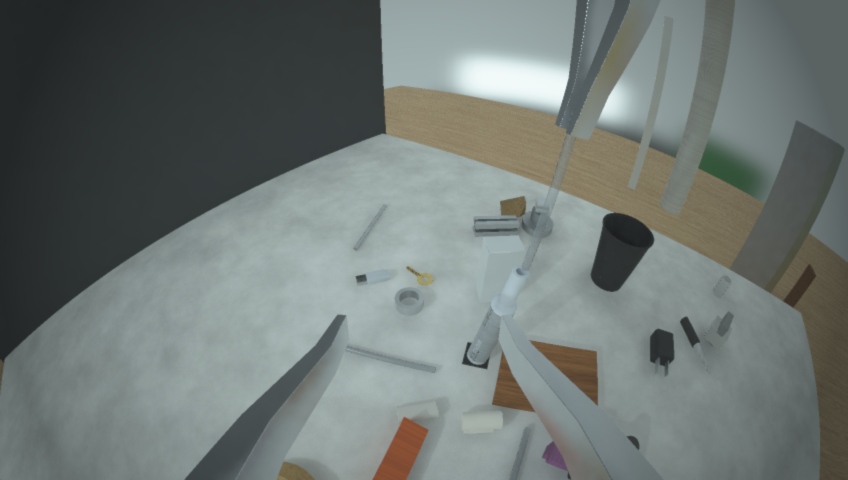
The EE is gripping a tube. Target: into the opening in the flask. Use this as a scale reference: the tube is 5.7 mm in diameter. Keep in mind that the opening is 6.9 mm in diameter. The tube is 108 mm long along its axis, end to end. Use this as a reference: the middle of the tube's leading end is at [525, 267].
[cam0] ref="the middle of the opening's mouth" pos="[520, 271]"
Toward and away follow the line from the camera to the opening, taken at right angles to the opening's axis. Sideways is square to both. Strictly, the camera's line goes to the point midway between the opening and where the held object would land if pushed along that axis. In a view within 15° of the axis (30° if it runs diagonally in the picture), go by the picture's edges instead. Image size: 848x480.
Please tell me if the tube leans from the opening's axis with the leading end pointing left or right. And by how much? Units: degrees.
3° right
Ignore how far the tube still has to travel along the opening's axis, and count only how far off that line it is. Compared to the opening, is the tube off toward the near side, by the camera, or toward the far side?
Toward the far side, 3.3 mm.
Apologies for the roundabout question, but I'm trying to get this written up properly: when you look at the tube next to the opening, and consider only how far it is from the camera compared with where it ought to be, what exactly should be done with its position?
Move it closer to the camera
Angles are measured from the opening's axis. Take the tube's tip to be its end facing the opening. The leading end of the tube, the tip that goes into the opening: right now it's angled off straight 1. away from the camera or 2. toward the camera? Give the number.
1
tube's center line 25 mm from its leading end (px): [536, 239]
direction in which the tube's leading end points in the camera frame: [-0.06, 0.75, 0.66]
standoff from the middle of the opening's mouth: 2.1 mm
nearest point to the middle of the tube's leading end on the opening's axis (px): [521, 269]
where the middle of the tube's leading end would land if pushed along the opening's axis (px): [524, 270]
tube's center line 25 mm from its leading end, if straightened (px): [538, 239]
